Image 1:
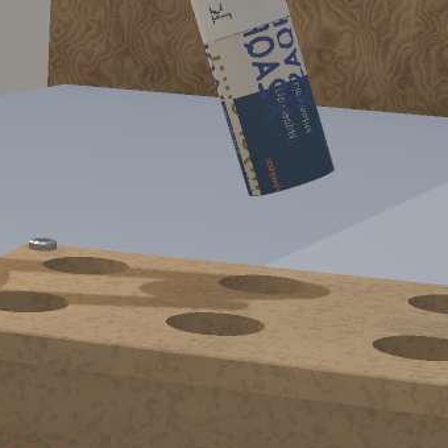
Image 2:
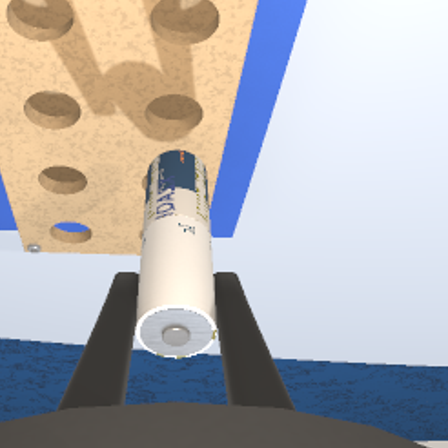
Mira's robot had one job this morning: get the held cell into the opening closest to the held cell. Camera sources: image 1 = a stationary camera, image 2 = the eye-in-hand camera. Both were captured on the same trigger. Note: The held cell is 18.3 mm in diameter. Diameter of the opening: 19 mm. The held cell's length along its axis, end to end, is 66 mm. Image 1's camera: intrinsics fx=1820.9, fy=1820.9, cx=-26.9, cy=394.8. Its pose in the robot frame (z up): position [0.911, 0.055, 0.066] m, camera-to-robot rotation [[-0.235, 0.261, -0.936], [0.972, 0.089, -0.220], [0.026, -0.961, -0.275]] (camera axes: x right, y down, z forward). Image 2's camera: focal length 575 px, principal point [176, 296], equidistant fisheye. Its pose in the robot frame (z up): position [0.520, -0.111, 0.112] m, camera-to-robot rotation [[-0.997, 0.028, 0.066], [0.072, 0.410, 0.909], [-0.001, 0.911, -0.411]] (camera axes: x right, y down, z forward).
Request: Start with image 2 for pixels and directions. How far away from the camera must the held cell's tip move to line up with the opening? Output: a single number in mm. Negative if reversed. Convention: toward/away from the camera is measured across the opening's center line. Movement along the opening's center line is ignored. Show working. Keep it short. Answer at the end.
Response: Image 2: tip at [177, 174], opening at [174, 114]
Image 1: tip at [291, 183], opening at [263, 284]
Let g be the gap along the axis, d the offset away from image 2's camera, and s the offset to the right in image 2
s ≈ 1.0 mm
In image 2 it looks 18.7 mm out along the axis: 0.74 g + 0.68 d = 18.7
In image 1 it looks 4.3 mm across the axis (right is positive): 0.99 d + 0.15 s = 4.3
Solving: g = 21.4 mm, d = 4.2 mm
=> -4.2

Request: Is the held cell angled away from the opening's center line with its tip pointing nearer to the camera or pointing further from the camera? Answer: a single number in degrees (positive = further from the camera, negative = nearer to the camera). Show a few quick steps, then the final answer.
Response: If it were straight, the held cell would be seen about 54° from end-on
It's seen about 33° from end-on
Its back end leans 54 - 33 = 21° nearer to the camera, so its tip points further from the camera
=> +21

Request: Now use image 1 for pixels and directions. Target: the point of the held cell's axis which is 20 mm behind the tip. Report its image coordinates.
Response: [264, 90]

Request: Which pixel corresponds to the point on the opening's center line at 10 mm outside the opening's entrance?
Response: [267, 237]

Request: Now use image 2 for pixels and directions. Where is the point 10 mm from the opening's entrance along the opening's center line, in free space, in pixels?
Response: [173, 137]

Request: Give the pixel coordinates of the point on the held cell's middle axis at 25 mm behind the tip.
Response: [176, 223]

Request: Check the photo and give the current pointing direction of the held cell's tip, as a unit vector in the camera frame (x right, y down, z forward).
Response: [0.00, -0.71, 0.70]

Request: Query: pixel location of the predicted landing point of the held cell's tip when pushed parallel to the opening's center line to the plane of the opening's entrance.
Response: [177, 122]

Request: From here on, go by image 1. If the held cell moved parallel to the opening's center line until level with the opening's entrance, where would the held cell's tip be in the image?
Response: [284, 285]
